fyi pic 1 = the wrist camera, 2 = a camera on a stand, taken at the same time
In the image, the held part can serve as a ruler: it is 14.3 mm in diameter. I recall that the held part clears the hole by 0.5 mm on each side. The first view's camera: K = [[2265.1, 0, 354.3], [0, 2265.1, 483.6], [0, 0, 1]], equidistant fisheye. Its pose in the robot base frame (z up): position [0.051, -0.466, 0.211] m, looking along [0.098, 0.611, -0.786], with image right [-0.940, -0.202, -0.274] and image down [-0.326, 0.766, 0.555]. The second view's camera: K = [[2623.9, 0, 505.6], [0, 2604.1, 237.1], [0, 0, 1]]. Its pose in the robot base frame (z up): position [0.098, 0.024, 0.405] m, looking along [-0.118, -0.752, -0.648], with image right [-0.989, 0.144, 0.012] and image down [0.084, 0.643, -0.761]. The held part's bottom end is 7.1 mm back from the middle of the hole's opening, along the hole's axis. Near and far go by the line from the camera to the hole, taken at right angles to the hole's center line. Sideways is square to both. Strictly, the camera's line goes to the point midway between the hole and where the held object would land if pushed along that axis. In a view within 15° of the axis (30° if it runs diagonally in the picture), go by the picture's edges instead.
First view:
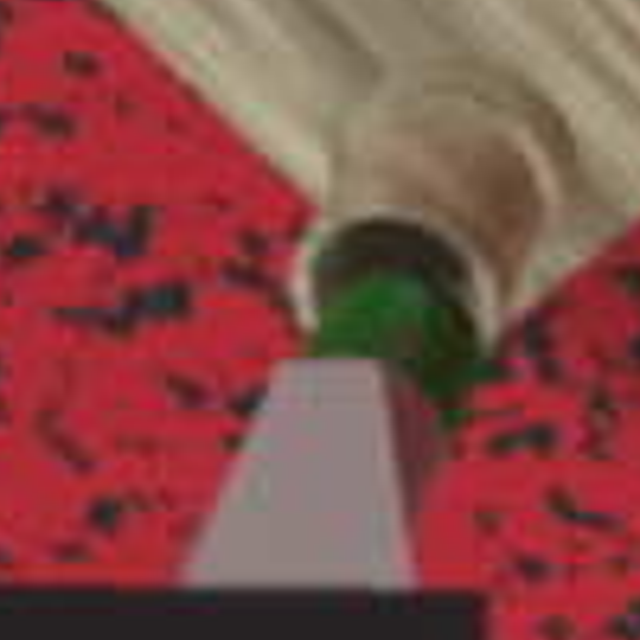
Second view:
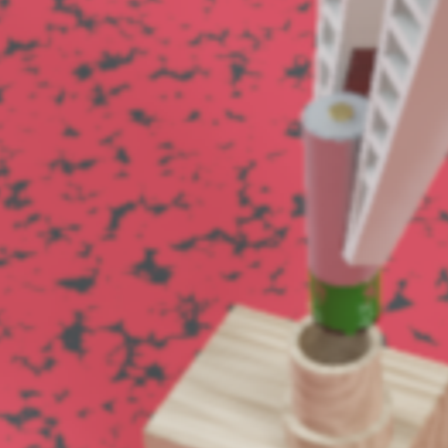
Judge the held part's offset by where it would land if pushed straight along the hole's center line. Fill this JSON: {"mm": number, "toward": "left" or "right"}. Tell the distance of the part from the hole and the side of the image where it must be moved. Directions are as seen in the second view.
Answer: {"mm": 2.5, "toward": "left"}
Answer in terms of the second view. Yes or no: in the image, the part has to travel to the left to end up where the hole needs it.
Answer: Yes
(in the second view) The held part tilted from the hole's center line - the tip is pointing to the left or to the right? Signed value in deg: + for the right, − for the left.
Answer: 0
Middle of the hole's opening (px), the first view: (394, 296)
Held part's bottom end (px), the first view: (401, 344)
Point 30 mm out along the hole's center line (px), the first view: (290, 491)
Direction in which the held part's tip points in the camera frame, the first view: [0.27, -0.56, 0.78]
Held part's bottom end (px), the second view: (346, 313)
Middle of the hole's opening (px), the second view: (334, 341)
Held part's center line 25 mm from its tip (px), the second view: (343, 217)
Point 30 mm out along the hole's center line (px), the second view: (330, 227)
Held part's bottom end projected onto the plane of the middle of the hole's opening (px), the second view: (347, 339)
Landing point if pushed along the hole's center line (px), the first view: (422, 302)
